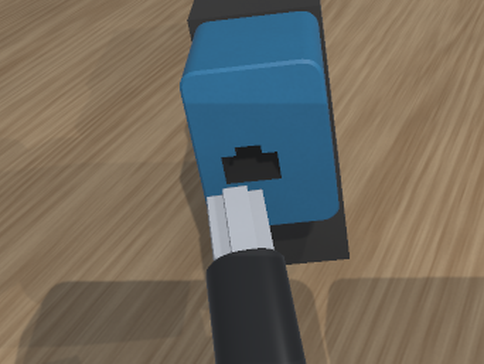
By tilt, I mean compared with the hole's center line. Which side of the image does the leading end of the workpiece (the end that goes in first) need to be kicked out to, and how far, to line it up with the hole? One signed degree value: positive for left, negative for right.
-13°
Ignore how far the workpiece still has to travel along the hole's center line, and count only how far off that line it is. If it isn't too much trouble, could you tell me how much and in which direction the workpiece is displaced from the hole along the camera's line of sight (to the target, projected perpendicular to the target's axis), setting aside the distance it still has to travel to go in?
4.7 mm away from the camera
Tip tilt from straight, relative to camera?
16° toward the camera.
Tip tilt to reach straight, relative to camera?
16° away from the camera.
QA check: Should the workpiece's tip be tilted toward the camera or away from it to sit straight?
The tip should be tilted 16° away from the camera.
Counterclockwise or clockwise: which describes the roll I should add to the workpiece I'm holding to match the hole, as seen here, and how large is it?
Counterclockwise, 9°.
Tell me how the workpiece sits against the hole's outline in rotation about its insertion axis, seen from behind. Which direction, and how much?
Clockwise, 9 degrees
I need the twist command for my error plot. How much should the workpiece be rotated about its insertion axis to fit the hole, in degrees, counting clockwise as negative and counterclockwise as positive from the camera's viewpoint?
9°
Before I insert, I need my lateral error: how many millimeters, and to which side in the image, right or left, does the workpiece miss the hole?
3.0 mm, left
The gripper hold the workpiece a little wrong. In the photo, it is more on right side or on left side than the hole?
Left side
